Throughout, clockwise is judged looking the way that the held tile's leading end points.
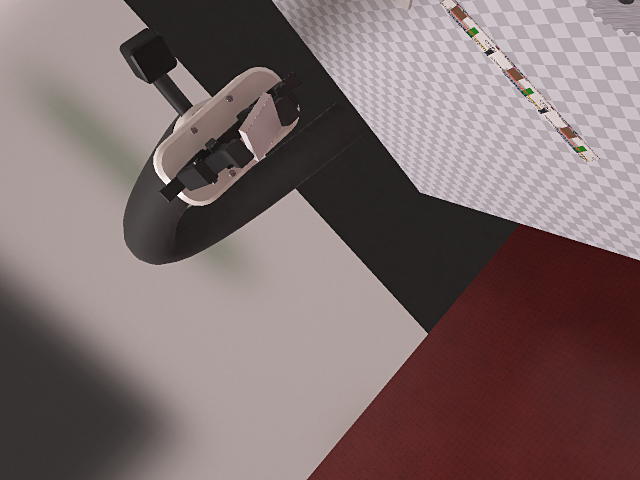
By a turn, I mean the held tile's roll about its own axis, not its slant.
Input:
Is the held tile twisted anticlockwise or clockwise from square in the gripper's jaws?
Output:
clockwise
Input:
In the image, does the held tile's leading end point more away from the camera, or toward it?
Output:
toward
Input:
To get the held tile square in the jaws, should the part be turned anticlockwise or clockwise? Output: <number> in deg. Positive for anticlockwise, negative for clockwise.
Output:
15
